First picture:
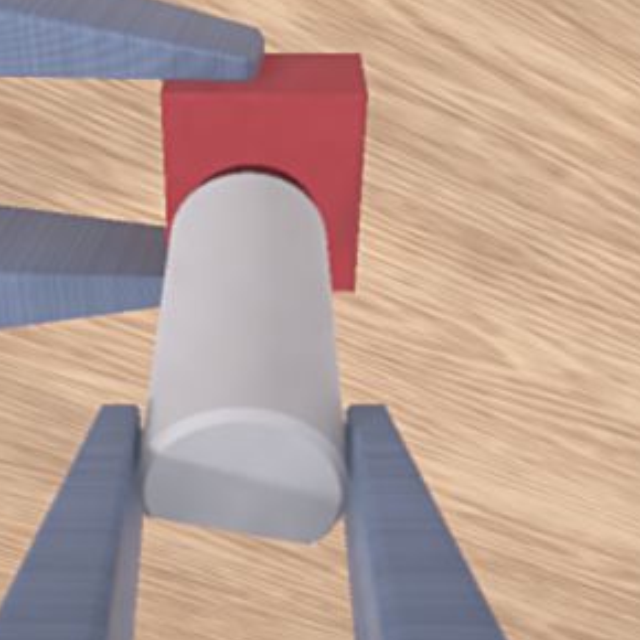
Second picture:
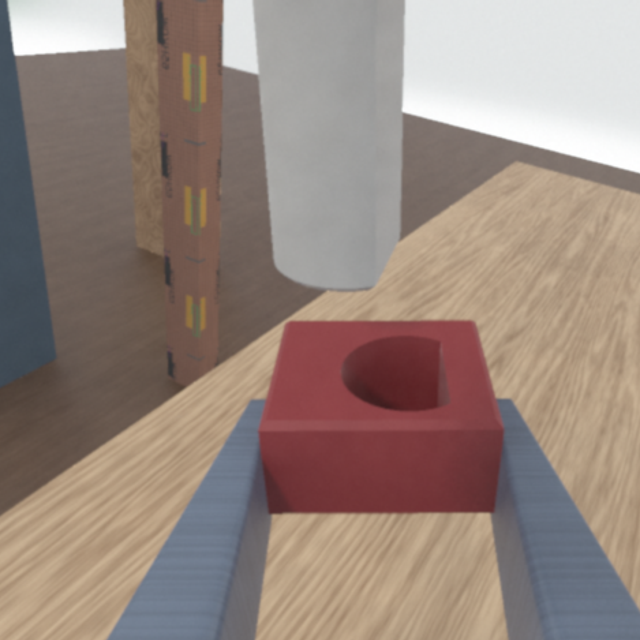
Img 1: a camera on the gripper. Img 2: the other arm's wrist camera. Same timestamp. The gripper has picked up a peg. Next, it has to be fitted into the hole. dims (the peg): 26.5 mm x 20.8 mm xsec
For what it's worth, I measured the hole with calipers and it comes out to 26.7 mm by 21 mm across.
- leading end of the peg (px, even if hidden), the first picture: (248, 238)
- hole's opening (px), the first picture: (251, 224)
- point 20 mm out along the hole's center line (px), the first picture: (249, 280)
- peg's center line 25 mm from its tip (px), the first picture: (246, 324)
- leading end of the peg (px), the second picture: (348, 262)
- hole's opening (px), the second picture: (407, 370)
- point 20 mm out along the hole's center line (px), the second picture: (409, 280)
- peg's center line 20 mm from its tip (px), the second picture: (345, 151)
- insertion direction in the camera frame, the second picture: [0.00, 0.87, 0.50]
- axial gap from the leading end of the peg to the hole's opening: 23.9 mm
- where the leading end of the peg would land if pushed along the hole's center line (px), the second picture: (351, 370)
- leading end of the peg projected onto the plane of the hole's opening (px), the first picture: (250, 174)
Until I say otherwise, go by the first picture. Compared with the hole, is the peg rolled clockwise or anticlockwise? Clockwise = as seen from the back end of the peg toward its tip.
clockwise
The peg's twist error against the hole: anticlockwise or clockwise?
The twist error is clockwise.
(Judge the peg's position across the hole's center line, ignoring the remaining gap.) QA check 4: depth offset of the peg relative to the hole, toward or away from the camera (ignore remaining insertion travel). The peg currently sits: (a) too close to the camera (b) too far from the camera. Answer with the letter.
a
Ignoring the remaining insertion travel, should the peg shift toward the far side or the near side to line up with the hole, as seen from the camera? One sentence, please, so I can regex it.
It should shift toward the far side.
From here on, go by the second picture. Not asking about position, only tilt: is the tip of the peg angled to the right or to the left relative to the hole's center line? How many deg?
0°
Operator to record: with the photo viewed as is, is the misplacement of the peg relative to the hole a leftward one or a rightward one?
Leftward
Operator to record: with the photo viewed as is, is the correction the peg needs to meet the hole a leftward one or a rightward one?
Rightward
